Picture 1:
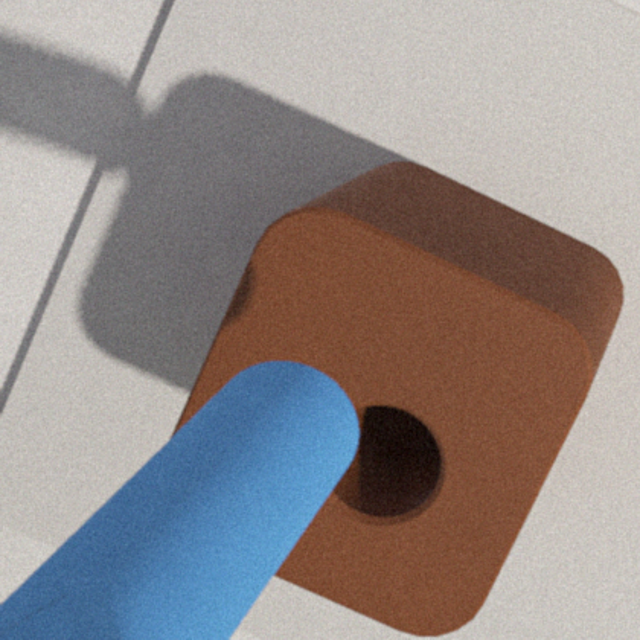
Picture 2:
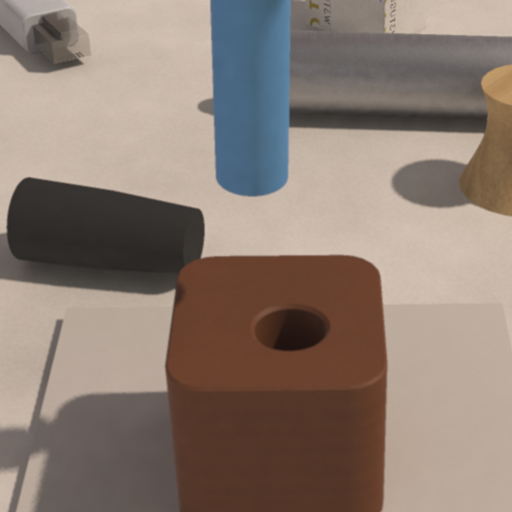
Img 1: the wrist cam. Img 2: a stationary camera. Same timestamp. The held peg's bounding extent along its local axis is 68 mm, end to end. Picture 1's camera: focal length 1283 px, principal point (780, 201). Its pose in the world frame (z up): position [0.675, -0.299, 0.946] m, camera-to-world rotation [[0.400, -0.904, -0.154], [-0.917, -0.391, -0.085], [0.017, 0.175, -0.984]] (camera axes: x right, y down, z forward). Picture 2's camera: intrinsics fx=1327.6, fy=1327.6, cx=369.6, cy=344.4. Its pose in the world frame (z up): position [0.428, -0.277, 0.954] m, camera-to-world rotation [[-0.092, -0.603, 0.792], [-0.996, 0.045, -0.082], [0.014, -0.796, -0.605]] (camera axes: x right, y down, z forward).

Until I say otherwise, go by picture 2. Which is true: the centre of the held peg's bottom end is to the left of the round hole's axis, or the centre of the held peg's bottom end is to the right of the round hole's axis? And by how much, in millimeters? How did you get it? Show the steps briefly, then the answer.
Leading end at (252, 175), round hole at (290, 326)
Gap along the axis ≈ 23.6 mm
Pushed straight in, it lands at (257, 290)
Its miss has a component of 31.8 px left
Scale that way ≈ 5.69 px/mm
Offset = 31.8 / 5.69 = 5.6 mm
Answer: left, 5.6 mm

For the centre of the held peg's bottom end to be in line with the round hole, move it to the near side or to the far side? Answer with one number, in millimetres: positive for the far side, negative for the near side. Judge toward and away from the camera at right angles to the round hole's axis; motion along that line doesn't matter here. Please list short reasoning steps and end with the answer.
Picture 2: leading end at (252, 175), round hole at (290, 326)
Picture 1: leading end at (286, 427), round hole at (379, 464)
Let g be the gap along the axis, d the offset away from picture 2's camera, and s the offset to the right in picture 2
s ≈ -5.6 mm
In picture 2 it looks 25.6 mm out along the axis: 0.8 g + 0.59 d + 0.01 s = 25.6
In picture 1 it looks 1.9 mm out along the axis: 0.45 g - 0.87 d - 0.21 s = 1.9
Solving: g = 23.7 mm, d = 11.4 mm
Answer: -11.4

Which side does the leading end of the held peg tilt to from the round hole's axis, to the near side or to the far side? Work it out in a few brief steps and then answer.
If it were straight, the held peg would be seen about 60° from end-on
It's seen about 56° from end-on
Its tail end leans 60 - 56 = 4° to the near side, so its leading end points to the far side
Answer: far side

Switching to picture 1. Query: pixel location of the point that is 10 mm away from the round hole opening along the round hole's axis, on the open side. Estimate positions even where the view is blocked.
(350, 502)

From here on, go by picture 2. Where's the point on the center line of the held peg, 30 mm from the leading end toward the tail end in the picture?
(250, 12)

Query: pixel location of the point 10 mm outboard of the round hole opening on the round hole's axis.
(289, 279)

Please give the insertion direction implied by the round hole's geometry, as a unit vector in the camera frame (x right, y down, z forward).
[-0.01, 0.80, 0.60]

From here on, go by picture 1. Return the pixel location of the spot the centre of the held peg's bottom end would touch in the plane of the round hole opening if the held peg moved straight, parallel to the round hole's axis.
(369, 348)

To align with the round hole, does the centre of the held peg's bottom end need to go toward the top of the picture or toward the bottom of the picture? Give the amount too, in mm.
down, 12.6 mm

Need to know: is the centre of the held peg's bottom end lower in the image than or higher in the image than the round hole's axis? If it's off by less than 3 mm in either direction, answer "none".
higher
